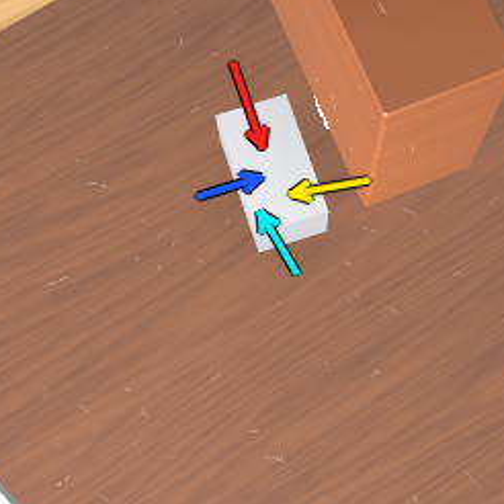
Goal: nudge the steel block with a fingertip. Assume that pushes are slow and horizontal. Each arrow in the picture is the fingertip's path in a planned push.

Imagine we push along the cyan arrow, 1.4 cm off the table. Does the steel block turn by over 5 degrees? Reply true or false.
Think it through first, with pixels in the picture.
The push goes from (296, 272) to (260, 213).
In the picture, it goes mostly up.
The center of mass is at (272, 174).
The push's line passes left of the center of mass.
Pushing up, left of the center of mass, turns it clockwise.
Answer: true
